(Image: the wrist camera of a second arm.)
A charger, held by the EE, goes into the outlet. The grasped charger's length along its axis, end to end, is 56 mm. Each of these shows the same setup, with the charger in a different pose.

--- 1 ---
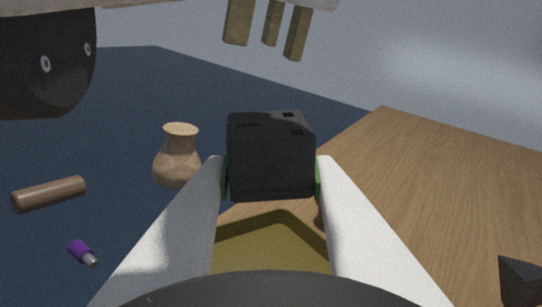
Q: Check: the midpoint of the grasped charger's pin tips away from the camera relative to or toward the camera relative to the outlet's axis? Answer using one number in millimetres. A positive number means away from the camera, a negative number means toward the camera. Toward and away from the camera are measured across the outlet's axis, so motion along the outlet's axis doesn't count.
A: -0.4

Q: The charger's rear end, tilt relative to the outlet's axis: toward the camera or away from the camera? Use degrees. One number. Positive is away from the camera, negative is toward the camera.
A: -2

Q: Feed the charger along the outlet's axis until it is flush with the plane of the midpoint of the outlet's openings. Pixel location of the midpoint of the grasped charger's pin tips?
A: (257, 124)

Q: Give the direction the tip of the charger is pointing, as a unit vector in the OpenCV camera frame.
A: [-0.22, 0.88, 0.41]

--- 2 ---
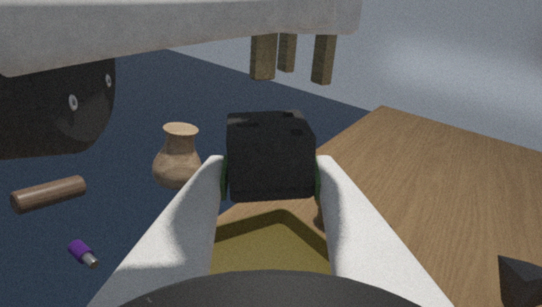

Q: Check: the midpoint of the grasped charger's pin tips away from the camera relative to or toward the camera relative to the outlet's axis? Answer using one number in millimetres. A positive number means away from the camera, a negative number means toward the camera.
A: -2.6

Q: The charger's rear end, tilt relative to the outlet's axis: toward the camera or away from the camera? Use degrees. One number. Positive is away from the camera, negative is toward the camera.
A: 0

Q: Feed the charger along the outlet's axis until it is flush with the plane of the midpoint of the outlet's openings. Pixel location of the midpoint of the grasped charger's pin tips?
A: (280, 125)

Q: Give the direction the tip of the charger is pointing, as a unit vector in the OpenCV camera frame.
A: [-0.07, 0.92, 0.39]

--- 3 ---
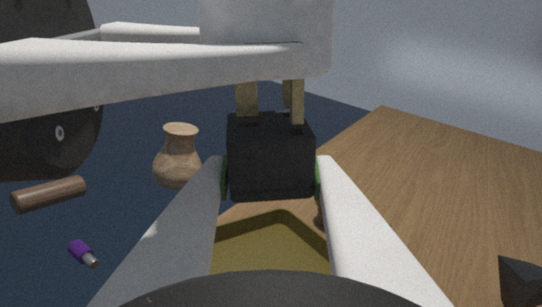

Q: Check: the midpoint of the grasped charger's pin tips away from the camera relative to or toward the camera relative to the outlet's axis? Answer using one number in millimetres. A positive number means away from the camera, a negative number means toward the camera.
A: 0.0

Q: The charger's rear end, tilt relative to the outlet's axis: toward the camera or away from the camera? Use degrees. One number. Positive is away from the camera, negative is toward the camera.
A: 0

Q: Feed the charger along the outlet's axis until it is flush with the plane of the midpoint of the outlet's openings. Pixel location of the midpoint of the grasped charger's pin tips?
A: (267, 124)

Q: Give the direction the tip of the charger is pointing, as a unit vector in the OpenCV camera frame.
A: [0.02, 0.92, 0.39]

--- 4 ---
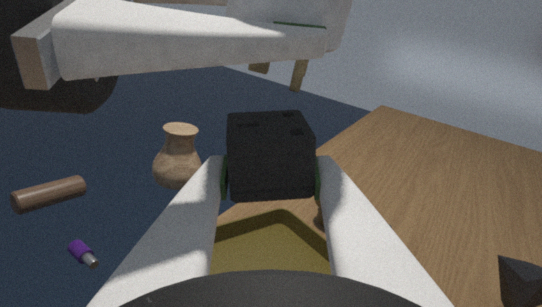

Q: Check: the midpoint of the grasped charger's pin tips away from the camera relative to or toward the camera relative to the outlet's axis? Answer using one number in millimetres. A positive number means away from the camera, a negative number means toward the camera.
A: 19.0

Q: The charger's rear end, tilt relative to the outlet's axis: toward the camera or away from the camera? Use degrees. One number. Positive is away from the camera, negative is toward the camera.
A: -7

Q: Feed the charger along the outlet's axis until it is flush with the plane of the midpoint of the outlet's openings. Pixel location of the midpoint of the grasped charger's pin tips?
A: (276, 110)

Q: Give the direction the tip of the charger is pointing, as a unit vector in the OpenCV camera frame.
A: [-0.19, 0.85, 0.49]

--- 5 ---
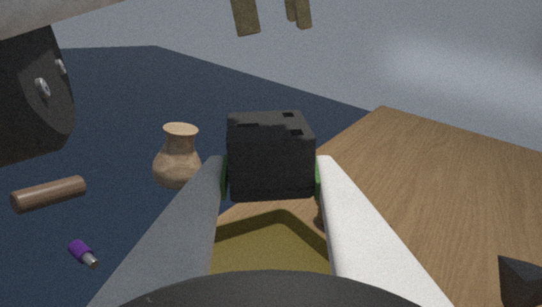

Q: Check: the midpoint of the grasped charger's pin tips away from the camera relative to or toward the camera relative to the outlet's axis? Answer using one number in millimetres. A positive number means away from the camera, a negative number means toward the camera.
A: -3.1

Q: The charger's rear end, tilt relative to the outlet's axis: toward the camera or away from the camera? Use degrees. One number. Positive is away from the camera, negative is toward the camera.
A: -4

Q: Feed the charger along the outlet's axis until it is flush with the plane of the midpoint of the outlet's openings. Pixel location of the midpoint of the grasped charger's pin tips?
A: (273, 126)

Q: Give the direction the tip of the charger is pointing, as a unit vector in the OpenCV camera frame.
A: [0.18, 0.88, 0.44]

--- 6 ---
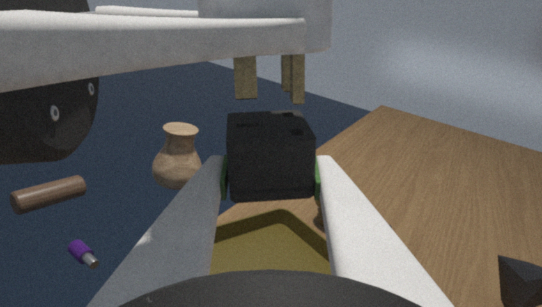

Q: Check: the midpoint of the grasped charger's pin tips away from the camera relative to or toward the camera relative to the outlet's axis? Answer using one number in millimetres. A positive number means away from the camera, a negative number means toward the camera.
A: 0.0

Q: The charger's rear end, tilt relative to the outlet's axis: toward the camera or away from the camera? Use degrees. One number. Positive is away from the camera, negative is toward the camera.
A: 2

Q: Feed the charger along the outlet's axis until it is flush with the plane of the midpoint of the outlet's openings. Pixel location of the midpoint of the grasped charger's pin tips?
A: (267, 124)

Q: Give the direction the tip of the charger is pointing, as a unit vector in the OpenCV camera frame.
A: [0.03, 0.93, 0.36]

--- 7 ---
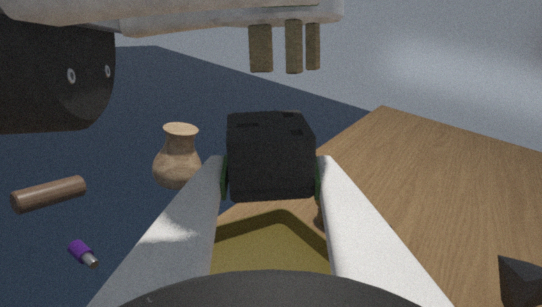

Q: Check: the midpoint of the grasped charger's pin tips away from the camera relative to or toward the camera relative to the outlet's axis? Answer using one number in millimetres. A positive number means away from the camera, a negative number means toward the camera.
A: 4.7

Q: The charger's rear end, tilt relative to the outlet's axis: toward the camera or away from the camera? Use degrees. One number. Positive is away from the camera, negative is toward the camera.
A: 7

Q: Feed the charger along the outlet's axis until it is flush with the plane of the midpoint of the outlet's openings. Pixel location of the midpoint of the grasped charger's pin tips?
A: (280, 120)

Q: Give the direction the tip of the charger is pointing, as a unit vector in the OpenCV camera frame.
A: [0.04, 0.96, 0.27]

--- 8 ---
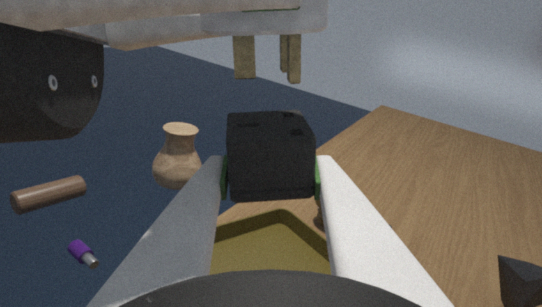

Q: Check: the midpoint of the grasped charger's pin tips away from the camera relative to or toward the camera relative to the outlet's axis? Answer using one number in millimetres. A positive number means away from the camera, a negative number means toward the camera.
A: 7.3

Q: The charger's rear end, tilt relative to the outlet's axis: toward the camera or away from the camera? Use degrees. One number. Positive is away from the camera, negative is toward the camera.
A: 0

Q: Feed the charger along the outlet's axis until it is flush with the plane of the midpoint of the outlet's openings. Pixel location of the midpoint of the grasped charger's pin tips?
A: (266, 118)

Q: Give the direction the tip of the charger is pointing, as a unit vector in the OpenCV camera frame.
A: [0.02, 0.92, 0.39]
